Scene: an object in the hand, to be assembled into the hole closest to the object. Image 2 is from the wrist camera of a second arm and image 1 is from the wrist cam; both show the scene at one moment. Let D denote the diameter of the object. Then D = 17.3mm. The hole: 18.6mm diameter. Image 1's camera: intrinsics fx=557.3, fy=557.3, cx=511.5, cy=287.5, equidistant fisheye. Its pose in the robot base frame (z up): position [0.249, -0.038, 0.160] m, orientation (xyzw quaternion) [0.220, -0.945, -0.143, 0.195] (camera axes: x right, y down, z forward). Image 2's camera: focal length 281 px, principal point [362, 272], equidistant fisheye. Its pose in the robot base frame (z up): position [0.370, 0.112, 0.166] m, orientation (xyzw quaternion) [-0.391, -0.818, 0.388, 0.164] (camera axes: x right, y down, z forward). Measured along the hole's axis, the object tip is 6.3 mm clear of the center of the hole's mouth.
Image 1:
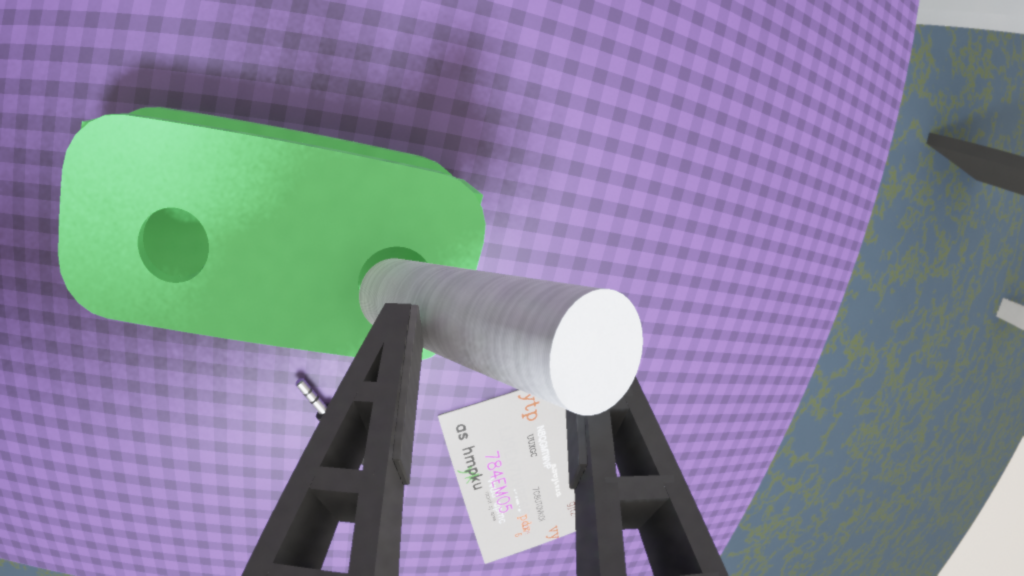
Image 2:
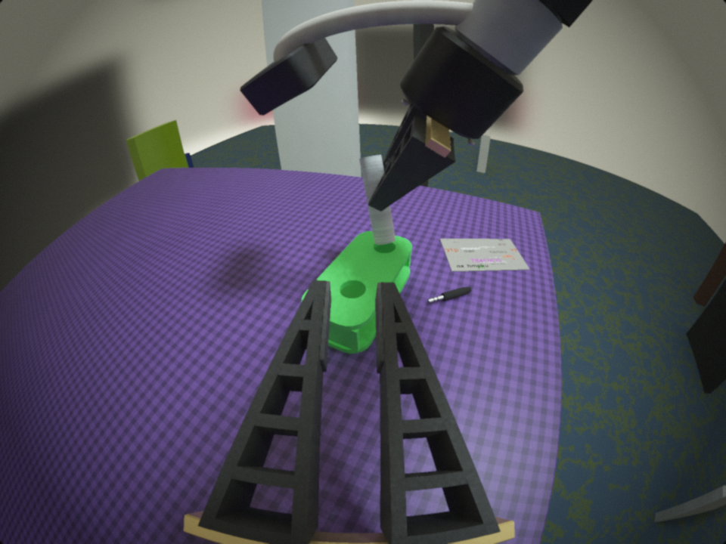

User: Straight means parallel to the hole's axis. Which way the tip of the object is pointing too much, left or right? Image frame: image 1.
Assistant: It points too much to the left.

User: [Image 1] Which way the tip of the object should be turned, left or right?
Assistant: It should be turned to the right.

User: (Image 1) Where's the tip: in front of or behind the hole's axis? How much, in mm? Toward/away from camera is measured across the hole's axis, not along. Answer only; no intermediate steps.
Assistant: behind, 0.3 mm

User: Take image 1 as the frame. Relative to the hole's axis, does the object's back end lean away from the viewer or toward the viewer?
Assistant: toward

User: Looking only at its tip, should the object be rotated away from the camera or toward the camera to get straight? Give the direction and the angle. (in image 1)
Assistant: Toward the camera, 8°

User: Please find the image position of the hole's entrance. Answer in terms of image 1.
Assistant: [395, 282]

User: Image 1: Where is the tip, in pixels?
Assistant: [393, 295]

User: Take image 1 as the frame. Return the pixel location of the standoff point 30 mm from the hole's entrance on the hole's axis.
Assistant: [413, 335]

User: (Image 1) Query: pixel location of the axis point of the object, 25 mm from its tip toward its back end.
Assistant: [443, 309]

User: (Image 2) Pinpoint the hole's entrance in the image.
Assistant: [384, 246]

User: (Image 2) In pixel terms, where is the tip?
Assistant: [385, 241]

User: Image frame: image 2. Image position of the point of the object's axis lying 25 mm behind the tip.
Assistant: [379, 211]

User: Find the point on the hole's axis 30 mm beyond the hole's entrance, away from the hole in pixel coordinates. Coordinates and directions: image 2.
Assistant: [384, 215]

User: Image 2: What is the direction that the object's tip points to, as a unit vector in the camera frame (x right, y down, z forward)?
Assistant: [0.18, 0.92, 0.33]

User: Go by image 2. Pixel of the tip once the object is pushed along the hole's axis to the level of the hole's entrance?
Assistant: [385, 247]

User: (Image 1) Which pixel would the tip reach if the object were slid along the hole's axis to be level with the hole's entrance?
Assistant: [390, 285]

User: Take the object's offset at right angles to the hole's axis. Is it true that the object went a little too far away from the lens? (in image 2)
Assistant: No

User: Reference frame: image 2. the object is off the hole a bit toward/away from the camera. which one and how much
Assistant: toward, 1.4 mm
